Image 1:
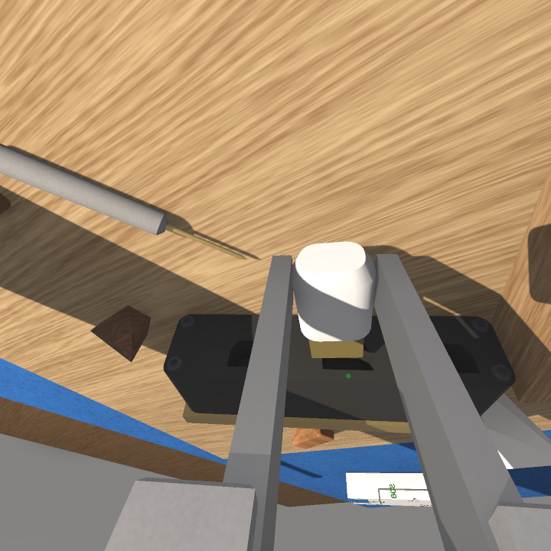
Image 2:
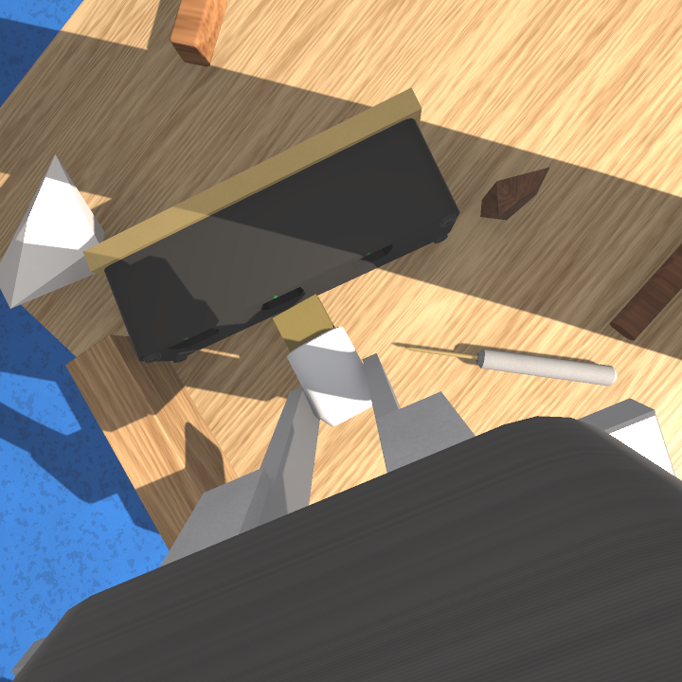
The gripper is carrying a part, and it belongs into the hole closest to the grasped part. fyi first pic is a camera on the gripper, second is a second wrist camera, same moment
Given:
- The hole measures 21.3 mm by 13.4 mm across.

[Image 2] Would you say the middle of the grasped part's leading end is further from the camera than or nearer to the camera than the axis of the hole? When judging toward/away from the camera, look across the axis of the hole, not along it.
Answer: further
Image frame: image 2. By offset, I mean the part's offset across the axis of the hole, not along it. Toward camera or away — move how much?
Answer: 1 mm toward the camera.
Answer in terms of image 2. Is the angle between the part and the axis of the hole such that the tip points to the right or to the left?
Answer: left
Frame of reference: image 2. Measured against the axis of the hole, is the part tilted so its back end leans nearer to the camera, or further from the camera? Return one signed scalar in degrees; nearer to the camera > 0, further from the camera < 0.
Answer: 1
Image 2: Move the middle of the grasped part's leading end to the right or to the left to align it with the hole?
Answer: left
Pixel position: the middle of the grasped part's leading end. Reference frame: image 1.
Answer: (336, 344)
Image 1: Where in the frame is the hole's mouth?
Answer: (346, 355)
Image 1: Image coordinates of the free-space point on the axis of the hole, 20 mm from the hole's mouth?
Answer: (350, 329)
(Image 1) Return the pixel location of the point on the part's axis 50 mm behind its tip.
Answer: (331, 261)
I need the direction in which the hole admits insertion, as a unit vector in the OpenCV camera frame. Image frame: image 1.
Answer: [0.08, 0.69, 0.72]
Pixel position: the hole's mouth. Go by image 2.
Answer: (281, 300)
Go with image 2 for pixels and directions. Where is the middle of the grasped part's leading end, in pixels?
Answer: (297, 307)
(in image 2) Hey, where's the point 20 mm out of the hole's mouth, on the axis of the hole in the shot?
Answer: (299, 342)
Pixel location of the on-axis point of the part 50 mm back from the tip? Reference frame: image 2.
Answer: (351, 410)
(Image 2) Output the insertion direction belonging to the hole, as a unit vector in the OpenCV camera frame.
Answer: [-0.40, -0.91, 0.09]
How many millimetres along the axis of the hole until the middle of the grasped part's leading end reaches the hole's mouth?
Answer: 6 mm
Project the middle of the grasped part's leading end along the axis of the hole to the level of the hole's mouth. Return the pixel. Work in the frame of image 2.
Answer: (292, 296)
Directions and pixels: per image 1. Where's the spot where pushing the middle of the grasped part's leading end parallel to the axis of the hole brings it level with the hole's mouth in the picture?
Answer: (335, 351)
